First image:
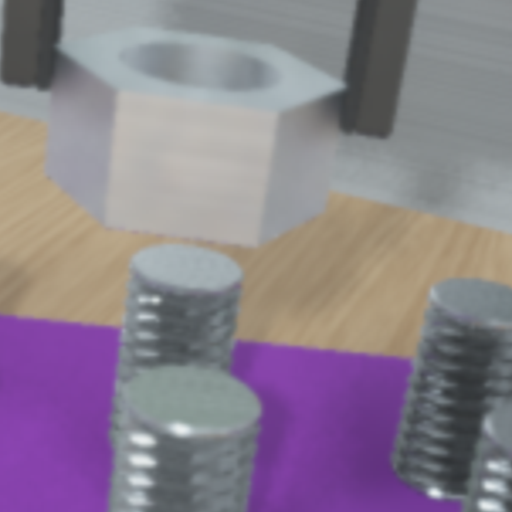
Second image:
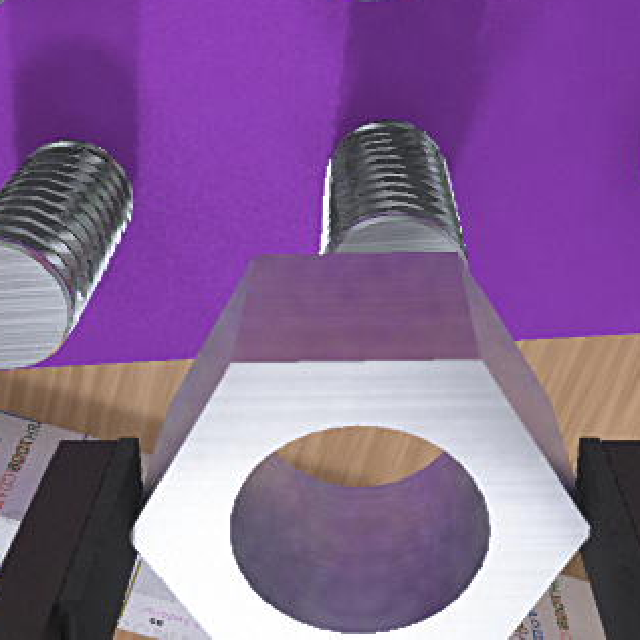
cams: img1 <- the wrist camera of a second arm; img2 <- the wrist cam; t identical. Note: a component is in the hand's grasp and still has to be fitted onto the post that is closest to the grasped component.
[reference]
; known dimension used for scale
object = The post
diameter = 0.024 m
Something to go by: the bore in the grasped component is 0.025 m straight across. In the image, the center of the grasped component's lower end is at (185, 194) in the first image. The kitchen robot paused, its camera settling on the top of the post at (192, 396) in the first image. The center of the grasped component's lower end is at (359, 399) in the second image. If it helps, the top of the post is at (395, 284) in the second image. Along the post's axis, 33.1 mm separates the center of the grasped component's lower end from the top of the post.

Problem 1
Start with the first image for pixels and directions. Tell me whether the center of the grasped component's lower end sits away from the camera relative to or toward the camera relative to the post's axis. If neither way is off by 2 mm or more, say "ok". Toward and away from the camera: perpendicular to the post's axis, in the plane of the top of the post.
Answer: away
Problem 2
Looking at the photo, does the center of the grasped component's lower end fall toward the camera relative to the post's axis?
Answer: no
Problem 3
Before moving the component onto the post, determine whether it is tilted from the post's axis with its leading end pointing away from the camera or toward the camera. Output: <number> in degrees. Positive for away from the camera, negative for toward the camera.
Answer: 0
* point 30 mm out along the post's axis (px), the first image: (216, 227)
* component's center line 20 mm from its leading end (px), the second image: (359, 531)
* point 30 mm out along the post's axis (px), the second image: (405, 411)
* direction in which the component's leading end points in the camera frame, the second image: [0.00, -0.31, 0.95]
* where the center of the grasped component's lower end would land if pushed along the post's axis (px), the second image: (359, 260)
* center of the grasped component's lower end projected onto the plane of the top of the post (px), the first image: (161, 380)
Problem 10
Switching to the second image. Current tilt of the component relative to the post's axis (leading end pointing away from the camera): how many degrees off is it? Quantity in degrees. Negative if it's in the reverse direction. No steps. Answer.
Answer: 0
